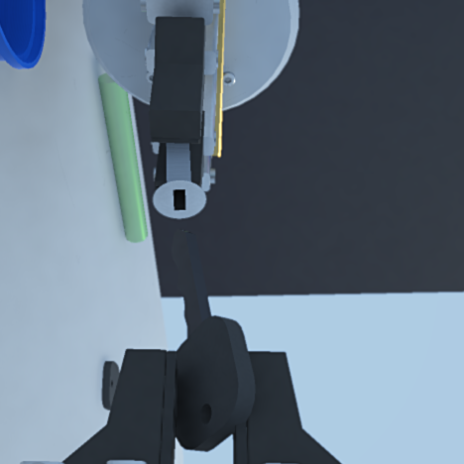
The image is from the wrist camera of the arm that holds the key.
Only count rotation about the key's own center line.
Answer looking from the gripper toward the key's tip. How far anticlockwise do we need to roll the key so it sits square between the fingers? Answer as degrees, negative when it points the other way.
31
